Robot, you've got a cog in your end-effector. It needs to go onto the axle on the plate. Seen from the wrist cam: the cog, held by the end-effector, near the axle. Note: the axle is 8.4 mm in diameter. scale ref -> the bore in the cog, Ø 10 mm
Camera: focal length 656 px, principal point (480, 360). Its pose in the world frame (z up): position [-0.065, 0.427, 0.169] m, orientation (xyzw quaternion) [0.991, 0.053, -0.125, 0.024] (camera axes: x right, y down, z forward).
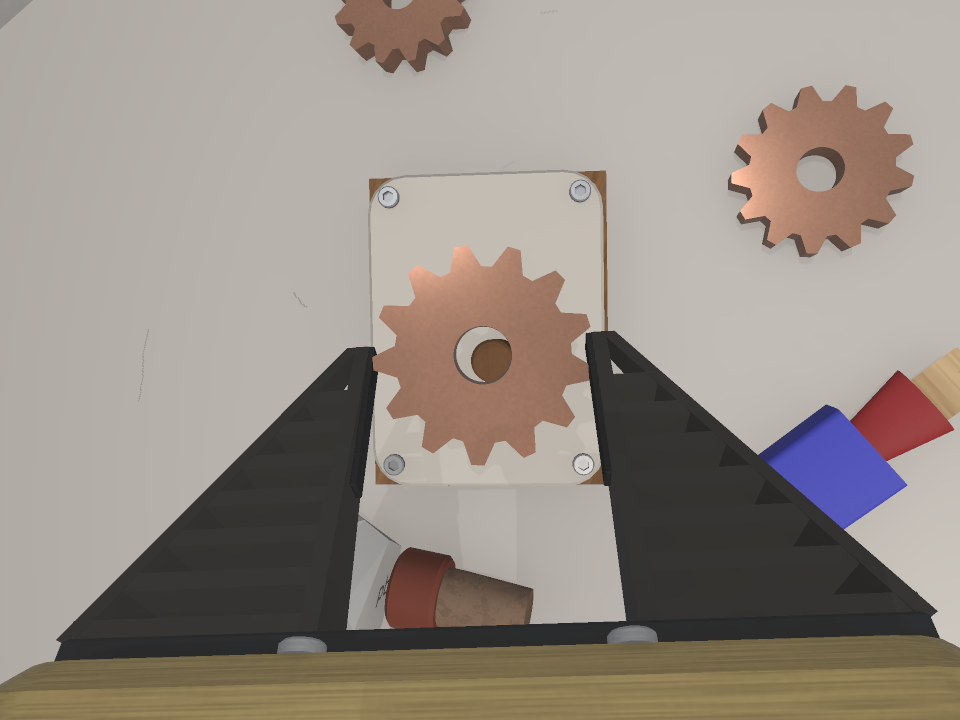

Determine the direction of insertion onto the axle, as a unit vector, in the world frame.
[-0.18, -0.02, -0.98]
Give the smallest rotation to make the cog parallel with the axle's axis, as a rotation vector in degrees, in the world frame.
[0, -2, 0]
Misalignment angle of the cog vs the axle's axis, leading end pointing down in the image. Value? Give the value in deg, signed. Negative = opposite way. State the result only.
0
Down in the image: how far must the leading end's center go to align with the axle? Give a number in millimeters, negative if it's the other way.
1.5
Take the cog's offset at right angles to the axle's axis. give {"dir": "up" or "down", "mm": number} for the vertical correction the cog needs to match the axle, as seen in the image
{"dir": "down", "mm": 1.5}
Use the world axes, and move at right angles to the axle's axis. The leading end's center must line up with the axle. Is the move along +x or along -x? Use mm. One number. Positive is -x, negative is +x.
-1.3
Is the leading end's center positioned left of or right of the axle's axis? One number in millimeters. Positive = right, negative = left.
-1.2
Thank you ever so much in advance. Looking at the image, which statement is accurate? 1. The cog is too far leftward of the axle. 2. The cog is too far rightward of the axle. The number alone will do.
1
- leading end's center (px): (483, 354)
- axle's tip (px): (492, 361)
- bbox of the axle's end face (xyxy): [473, 342, 511, 379]
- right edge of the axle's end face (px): (511, 361)
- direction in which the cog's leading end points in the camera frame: [0.03, -0.03, 1.00]
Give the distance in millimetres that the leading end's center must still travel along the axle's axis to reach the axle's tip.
Can't tell exactly from nearly end-on: probably 5 to 18 mm. A side view would help.
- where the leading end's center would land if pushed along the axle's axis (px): (486, 353)
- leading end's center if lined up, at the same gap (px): (490, 362)
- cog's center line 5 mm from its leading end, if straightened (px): (481, 355)
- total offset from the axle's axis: 1.9 mm
